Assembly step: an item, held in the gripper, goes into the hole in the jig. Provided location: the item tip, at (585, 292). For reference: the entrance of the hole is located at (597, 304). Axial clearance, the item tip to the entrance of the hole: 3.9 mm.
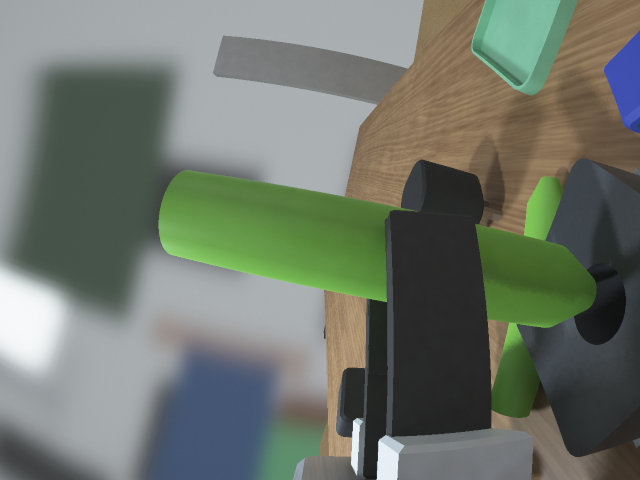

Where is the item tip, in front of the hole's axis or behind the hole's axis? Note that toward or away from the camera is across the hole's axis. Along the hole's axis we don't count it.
behind
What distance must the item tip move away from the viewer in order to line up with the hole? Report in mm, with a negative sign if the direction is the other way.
-1.9
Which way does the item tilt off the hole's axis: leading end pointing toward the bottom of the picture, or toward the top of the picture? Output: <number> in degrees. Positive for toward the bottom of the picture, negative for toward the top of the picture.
6
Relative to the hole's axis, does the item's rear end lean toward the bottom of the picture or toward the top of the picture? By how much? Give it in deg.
up, 6 degrees
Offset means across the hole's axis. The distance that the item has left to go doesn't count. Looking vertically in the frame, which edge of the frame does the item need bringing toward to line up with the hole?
The bottom edge
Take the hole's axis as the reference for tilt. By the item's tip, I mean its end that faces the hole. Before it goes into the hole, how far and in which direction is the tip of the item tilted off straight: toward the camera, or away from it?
2° toward the camera
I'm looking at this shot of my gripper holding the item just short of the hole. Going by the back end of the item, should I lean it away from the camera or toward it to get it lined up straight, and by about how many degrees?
Toward the camera, 2°
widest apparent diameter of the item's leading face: 35 px
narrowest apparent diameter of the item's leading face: 21 px
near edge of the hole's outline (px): (625, 305)
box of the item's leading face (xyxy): [574, 275, 596, 310]
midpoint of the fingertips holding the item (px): (412, 244)
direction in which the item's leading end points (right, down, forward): [0.98, 0.19, -0.08]
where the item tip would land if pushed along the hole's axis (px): (594, 293)
